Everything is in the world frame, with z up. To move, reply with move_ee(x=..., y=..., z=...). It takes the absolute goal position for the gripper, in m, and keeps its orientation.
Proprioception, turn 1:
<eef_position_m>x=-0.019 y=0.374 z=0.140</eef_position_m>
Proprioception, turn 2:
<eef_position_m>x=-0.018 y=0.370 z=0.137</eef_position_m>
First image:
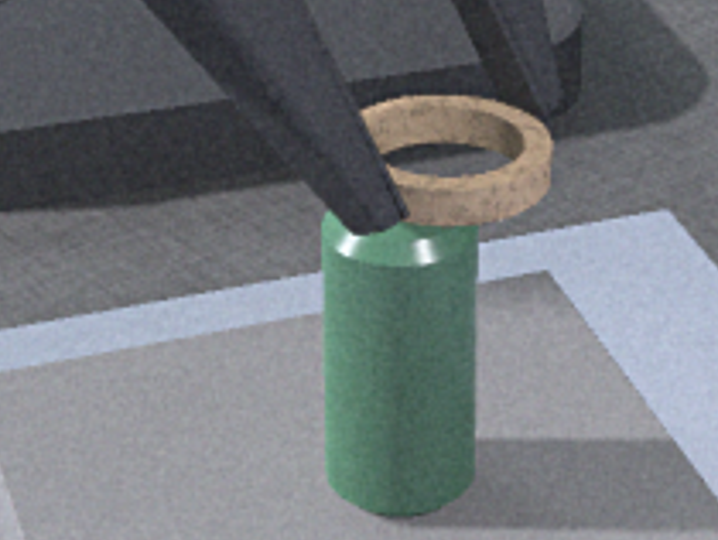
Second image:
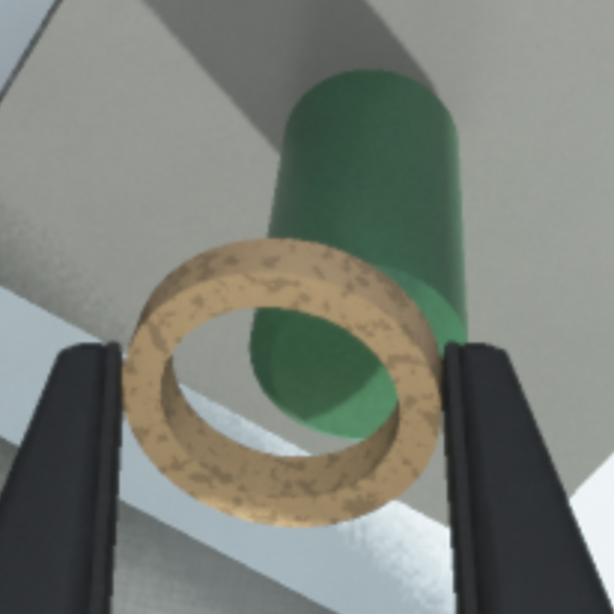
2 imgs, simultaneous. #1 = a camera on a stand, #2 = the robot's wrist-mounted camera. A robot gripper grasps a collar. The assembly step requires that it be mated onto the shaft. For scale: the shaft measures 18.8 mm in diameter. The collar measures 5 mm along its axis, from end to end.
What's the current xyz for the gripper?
x=-0.018 y=0.370 z=0.137
